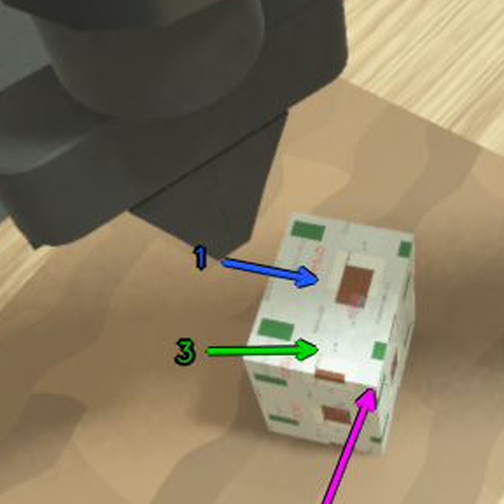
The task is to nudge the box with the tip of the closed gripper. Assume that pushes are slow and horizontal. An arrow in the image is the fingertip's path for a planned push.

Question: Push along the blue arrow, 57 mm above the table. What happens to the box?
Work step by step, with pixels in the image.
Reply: The push goes from (225, 262) to (313, 279).
In the image, it goes mostly right.
The center of mass is at (338, 337). Projected to the push's height, it's at (337, 331).
The push's line passes above the center of mass.
Pushing right, above the center of mass, turns it clockwise.
Answer: It slides, and turns clockwise by about 25° (seen from above).
